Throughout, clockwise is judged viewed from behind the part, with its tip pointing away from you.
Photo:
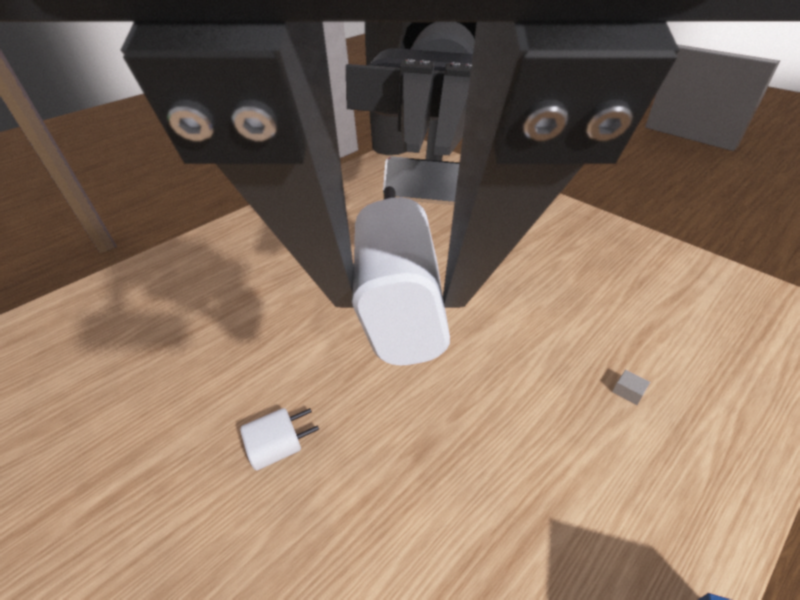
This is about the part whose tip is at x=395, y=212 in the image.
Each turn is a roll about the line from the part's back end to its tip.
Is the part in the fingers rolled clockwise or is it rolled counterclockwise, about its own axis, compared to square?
counterclockwise
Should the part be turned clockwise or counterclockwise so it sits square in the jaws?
clockwise
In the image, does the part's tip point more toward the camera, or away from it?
away
